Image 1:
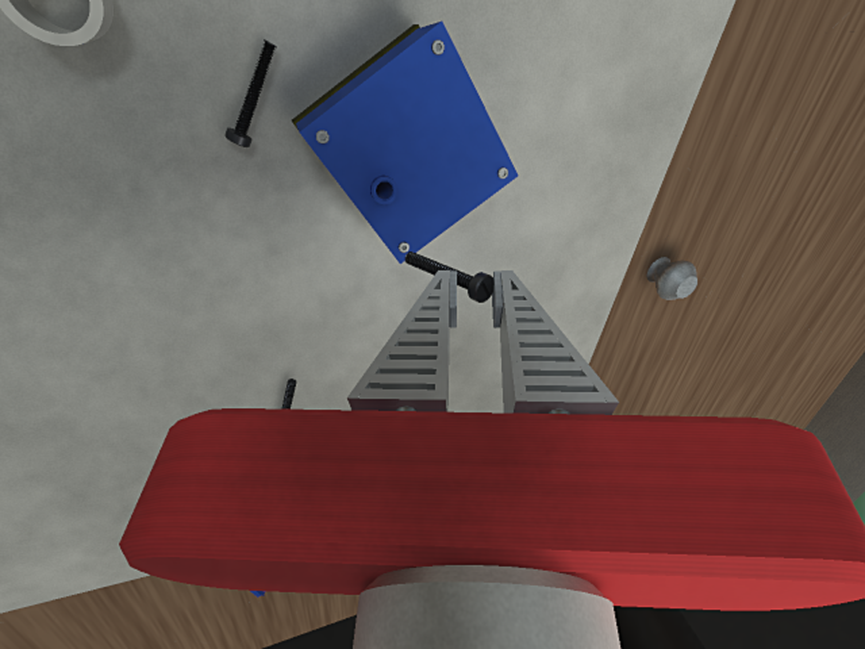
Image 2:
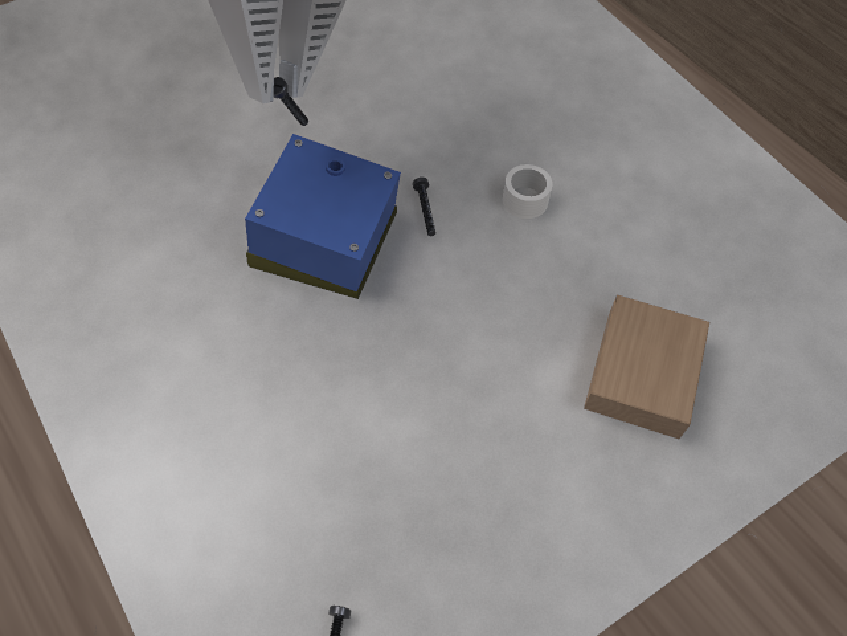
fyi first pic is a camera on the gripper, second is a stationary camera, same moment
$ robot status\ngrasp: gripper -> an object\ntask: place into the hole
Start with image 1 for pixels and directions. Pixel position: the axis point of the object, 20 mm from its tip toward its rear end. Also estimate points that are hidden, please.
[446, 273]
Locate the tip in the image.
[409, 257]
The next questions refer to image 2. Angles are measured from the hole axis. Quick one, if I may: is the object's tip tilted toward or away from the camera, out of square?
Away
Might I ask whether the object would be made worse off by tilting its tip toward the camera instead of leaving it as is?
No
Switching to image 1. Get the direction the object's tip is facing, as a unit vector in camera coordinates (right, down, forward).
[-0.67, -0.36, 0.65]
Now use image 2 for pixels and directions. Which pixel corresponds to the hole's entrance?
[335, 165]
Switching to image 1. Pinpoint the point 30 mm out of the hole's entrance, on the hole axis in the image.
[403, 211]
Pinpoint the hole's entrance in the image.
[384, 190]
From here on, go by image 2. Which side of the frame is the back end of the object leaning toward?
Left
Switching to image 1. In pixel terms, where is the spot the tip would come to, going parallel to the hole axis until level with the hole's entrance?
[399, 243]
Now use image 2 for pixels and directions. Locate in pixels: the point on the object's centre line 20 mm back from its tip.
[290, 103]
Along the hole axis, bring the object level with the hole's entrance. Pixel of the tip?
[304, 142]
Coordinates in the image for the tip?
[304, 121]
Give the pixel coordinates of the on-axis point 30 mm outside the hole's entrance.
[337, 126]
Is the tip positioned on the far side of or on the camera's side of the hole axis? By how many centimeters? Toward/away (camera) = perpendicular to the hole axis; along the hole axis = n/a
1.41 cm to the far side
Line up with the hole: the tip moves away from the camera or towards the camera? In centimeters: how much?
1.41 cm towards
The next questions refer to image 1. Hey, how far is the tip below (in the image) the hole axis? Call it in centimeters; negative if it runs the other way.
2.13
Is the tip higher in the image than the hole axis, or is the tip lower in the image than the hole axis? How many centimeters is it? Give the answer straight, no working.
2.13 cm lower
